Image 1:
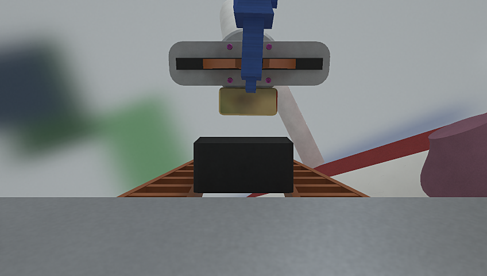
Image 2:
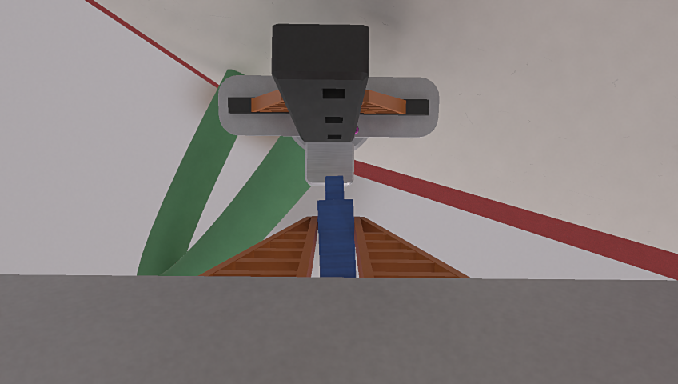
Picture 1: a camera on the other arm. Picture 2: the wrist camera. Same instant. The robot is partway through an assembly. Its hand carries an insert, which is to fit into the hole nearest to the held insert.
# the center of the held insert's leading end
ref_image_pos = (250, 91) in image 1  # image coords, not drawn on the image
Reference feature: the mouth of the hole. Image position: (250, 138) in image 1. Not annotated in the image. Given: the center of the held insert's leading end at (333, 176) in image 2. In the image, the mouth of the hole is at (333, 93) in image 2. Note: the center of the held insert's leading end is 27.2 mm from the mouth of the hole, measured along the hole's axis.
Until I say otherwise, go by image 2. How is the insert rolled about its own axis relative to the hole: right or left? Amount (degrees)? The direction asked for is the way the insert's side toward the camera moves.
right, 2.3°
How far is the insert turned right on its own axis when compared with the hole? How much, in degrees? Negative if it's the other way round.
2.3
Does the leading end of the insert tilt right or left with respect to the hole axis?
left
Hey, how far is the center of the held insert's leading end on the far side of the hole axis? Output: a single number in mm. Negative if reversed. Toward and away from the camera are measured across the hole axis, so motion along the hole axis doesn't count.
4.5
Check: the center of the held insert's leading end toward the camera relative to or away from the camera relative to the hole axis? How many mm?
away, 4.5 mm
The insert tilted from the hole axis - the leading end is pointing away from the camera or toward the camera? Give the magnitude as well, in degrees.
toward, 2.2°
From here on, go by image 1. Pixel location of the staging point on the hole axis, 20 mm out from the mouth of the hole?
(250, 105)
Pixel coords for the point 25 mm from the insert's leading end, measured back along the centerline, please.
(252, 48)
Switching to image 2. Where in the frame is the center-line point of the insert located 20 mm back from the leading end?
(335, 235)
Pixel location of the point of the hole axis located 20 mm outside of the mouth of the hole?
(332, 153)
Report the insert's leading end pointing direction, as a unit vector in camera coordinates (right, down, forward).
[-0.04, -1.00, 0.01]
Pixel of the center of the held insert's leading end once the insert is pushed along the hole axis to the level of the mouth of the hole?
(334, 97)
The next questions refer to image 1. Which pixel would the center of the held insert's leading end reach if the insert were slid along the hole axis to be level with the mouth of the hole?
(250, 138)
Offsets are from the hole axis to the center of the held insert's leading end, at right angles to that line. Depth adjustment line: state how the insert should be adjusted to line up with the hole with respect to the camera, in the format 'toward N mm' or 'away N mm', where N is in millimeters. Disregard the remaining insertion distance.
away 4.5 mm
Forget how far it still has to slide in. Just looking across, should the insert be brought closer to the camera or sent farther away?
farther away
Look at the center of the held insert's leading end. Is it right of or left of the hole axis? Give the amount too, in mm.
right, 0.4 mm
